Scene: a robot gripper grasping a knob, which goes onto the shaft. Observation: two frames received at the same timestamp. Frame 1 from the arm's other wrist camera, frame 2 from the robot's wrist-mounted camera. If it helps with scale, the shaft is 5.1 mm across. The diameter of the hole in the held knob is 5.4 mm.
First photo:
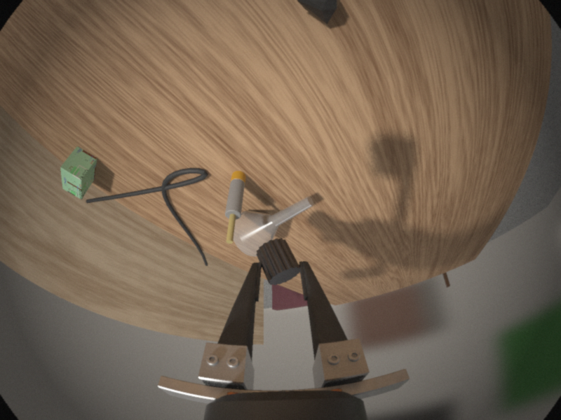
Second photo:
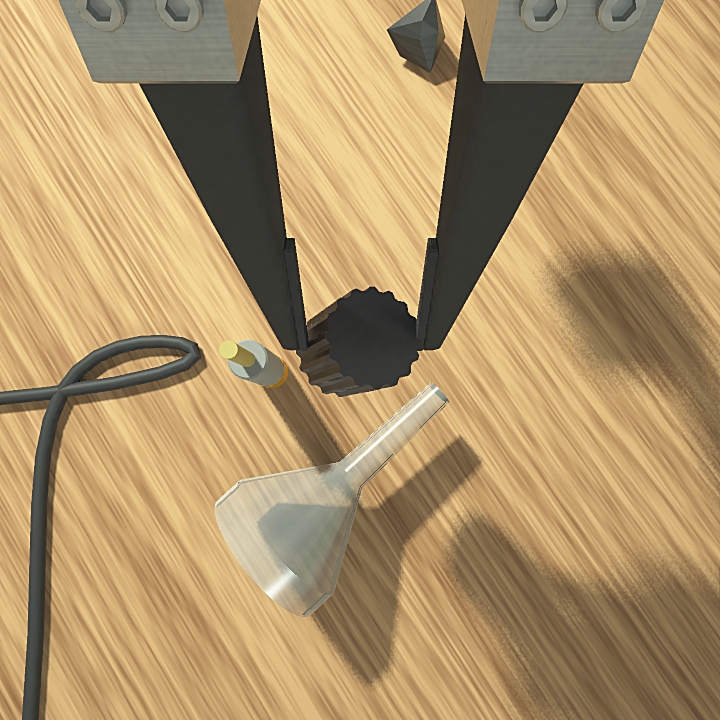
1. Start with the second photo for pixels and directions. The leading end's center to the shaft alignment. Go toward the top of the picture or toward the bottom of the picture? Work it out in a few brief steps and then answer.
Leading end at (339, 352), shaft at (228, 349)
Gap along the axis ≈ 4.6 mm
Pushed straight on, it lands at (339, 354)
Its miss has a component of 5.3 px toward the bottom of the picture
Scale that way ≈ 3.6 px/mm
Offset = 5.3 / 3.6 = 1.5 mm
Answer: Up
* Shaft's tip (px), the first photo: (229, 242)
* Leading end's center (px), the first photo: (271, 248)
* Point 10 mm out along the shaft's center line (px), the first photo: (228, 254)
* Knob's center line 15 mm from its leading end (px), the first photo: (280, 265)
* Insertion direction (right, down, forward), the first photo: [-0.03, -0.80, 0.60]
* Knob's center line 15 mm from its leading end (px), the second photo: (360, 343)
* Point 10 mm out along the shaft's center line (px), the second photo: (218, 344)
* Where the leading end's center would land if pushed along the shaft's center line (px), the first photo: (271, 242)
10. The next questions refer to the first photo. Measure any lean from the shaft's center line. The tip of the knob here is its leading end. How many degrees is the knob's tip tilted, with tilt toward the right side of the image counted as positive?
-22°
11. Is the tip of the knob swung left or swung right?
It's swung left.
